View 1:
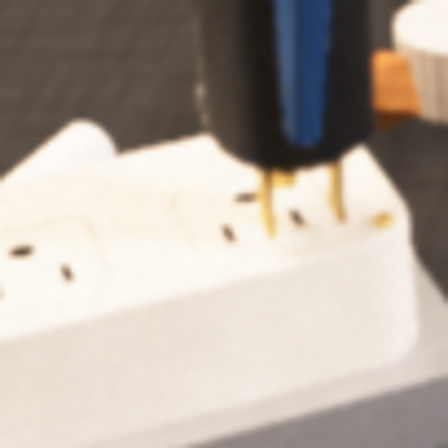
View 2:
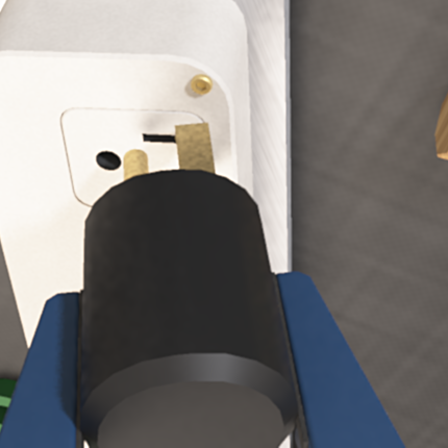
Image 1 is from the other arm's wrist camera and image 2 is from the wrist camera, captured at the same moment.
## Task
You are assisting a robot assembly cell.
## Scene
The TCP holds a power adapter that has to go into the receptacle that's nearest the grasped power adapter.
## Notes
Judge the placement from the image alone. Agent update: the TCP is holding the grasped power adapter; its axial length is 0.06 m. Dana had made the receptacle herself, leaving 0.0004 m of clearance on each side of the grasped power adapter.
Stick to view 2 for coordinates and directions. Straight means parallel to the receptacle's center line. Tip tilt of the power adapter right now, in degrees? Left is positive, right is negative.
+12°
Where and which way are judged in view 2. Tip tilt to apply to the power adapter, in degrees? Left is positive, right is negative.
-12°
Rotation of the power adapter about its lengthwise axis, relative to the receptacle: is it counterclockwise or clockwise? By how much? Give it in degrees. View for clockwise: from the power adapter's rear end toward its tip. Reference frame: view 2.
clockwise, 1°
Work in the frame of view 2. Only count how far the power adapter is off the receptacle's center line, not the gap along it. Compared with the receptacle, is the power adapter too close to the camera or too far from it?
Too close
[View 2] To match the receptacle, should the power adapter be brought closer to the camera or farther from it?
Farther
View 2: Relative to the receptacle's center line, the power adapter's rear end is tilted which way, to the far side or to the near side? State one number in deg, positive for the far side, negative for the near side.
-3
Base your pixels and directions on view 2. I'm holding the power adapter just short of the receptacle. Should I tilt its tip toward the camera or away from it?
Toward the camera.
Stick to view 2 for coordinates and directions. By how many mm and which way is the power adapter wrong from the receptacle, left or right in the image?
5 mm right
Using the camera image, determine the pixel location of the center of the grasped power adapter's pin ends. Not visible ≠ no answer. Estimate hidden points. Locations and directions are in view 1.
[294, 203]
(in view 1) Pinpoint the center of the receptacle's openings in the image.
[255, 212]
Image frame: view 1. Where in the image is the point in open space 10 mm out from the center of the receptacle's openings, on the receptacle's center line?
[248, 164]
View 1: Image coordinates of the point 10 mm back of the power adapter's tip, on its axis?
[292, 161]
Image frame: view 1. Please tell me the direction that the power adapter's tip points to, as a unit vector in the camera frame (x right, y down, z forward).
[0.02, 0.75, 0.66]
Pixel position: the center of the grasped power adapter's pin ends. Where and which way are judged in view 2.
[166, 153]
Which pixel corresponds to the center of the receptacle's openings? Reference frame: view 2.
[137, 162]
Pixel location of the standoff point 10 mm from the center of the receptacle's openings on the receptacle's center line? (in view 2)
[127, 197]
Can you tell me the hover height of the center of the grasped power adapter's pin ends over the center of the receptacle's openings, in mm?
4 mm
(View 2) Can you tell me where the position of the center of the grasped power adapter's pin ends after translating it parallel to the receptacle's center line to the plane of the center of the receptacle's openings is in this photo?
[169, 140]
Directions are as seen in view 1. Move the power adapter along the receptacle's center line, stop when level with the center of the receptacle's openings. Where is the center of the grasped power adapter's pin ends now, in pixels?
[296, 222]
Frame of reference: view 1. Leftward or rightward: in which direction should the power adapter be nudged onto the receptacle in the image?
Leftward
